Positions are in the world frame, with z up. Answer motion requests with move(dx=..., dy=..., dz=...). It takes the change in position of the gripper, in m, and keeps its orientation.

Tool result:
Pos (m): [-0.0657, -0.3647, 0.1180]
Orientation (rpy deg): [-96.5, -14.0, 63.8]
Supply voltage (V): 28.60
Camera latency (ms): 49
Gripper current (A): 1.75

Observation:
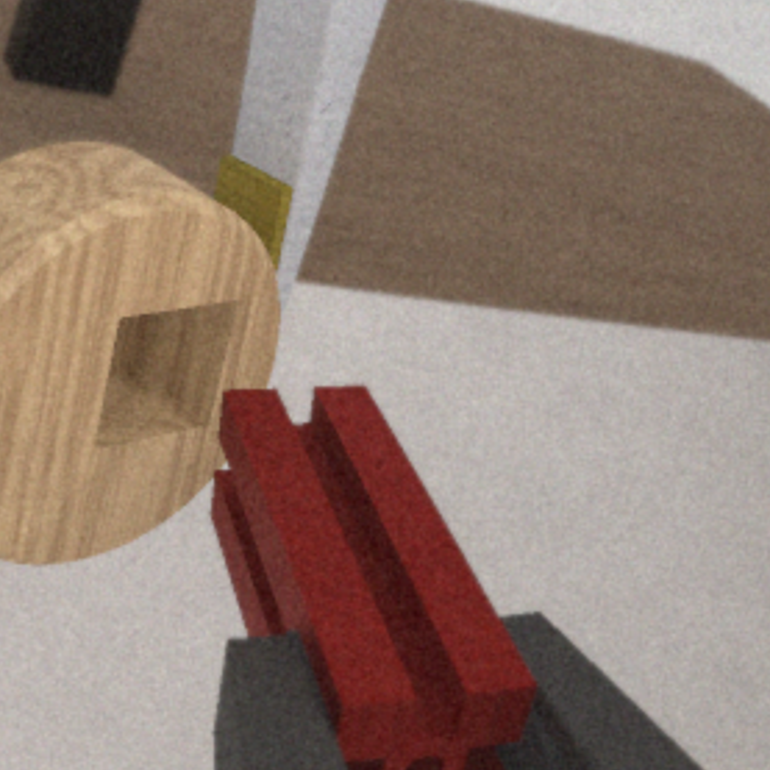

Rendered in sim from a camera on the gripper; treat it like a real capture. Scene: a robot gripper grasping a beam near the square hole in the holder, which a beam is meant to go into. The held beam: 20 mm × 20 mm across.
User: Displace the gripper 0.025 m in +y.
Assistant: move(dx=0.0000, dy=0.0250, dz=0.0000)
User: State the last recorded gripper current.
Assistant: 1.75 A
